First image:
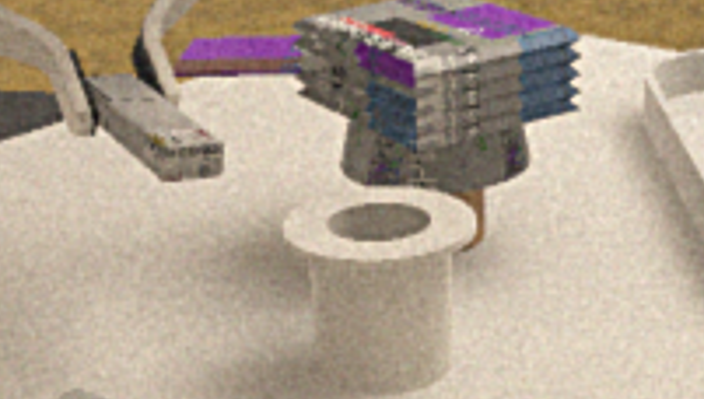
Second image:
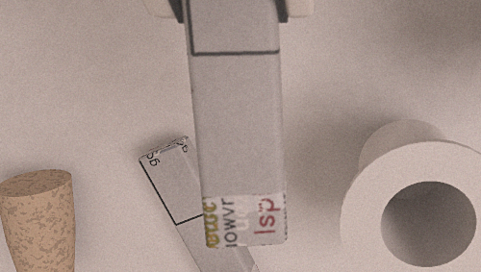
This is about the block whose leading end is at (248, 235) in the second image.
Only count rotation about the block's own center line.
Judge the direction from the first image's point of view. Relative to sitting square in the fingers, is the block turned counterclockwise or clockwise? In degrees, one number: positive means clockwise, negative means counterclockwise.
6

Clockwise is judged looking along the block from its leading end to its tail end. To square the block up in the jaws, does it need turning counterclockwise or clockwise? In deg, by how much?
6° counterclockwise

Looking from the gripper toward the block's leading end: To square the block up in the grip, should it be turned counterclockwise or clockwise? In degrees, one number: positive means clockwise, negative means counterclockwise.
6
